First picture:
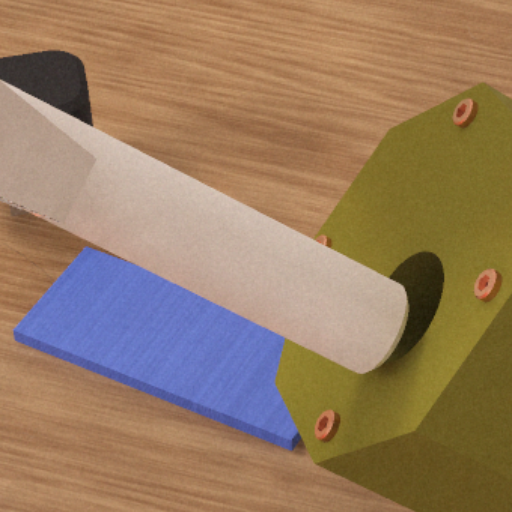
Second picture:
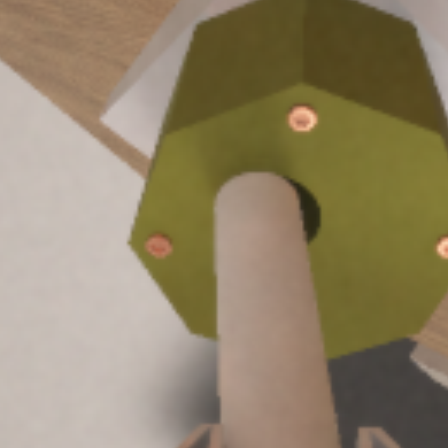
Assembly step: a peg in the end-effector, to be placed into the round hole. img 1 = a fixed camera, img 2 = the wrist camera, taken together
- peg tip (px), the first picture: (385, 331)
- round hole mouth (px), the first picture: (405, 306)
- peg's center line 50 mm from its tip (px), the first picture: (169, 223)
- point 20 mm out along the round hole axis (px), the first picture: (326, 265)
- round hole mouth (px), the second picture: (270, 217)
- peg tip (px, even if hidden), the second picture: (256, 203)
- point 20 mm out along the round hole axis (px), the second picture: (266, 271)
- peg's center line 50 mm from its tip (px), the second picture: (272, 360)
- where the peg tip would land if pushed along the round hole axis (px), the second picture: (257, 194)
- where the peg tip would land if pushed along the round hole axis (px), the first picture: (398, 338)

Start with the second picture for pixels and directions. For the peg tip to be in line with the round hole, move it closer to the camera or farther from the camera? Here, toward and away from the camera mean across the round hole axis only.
farther

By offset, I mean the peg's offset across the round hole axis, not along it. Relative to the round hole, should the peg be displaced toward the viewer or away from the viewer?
Away from the viewer
